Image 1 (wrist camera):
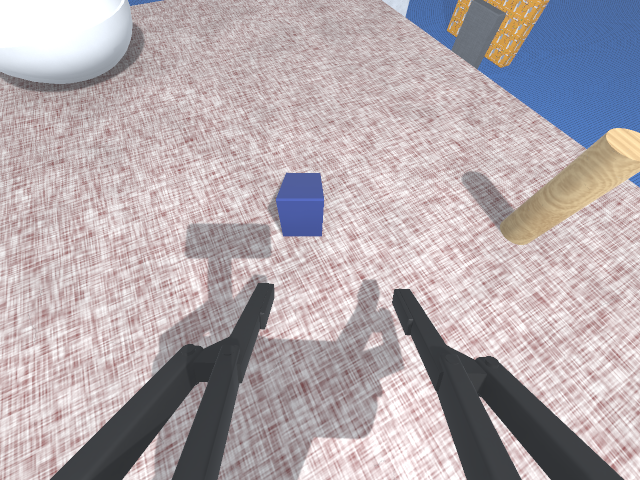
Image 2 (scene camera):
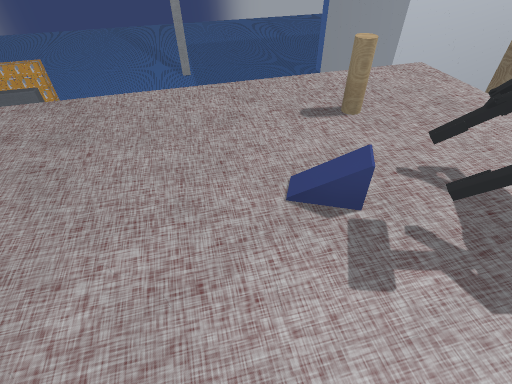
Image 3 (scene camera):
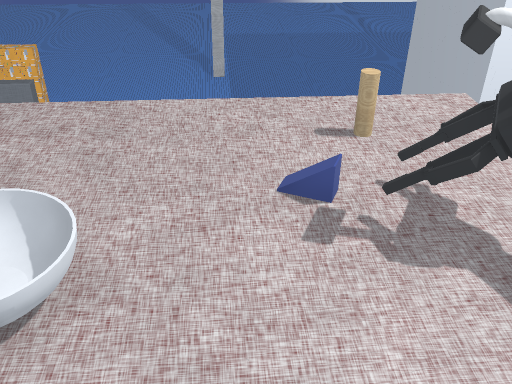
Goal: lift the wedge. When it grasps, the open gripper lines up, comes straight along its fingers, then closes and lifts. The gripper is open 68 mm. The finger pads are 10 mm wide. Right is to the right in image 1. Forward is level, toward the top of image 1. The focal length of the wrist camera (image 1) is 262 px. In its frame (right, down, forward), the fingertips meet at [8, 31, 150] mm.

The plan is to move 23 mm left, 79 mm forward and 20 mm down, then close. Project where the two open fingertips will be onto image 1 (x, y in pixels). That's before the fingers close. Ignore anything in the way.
[256, 200] and [343, 204]

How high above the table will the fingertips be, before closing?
12 mm

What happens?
It's held firmly, and lifts cleanly.

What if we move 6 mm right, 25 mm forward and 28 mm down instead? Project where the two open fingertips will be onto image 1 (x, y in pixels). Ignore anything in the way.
[290, 268] and [385, 272]

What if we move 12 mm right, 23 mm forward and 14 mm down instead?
[298, 264] and [401, 268]
